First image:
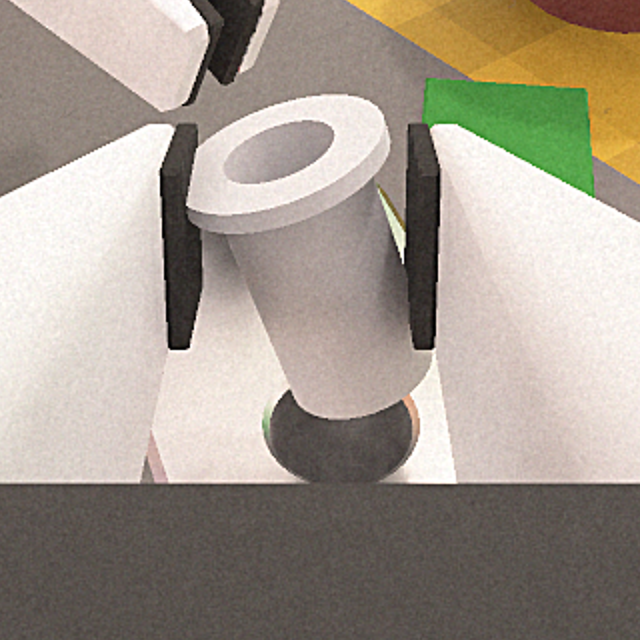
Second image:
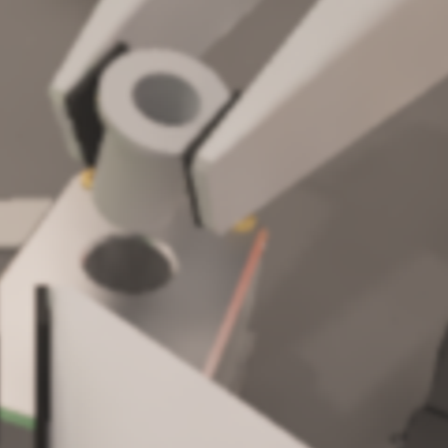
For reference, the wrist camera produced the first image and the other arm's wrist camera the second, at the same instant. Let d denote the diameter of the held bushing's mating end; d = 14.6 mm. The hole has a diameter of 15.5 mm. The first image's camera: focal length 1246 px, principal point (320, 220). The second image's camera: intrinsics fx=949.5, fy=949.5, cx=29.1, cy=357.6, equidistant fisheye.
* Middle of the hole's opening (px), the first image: (341, 422)
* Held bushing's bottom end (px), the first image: (361, 368)
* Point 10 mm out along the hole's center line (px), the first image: (342, 361)
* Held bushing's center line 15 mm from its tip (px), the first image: (315, 247)
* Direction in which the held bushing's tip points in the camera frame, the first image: [0.31, 0.81, 0.49]
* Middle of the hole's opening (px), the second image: (128, 262)
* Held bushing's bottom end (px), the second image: (134, 196)
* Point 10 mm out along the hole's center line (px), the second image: (132, 215)
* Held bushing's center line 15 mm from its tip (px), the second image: (152, 142)
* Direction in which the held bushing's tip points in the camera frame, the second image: [-0.09, 0.41, 0.91]
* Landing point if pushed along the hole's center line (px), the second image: (128, 251)
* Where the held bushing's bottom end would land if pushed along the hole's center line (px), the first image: (359, 440)
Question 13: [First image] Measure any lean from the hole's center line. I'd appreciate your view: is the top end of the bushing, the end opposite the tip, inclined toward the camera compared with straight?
No
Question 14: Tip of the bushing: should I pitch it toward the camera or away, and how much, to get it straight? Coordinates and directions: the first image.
Away, 11°
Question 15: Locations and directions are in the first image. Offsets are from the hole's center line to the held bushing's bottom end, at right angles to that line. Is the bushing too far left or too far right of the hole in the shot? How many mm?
Right, 2.0 mm
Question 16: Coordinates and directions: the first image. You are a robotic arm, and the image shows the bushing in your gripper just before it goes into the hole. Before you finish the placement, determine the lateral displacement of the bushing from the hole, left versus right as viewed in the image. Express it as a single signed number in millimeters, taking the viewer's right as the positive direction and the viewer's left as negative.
+2.0 mm
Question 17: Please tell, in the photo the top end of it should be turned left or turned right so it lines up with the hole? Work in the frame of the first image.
right
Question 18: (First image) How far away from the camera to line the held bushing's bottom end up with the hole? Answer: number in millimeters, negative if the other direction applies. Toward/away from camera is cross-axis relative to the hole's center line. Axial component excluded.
2.4
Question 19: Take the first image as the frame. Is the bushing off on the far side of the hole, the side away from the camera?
No
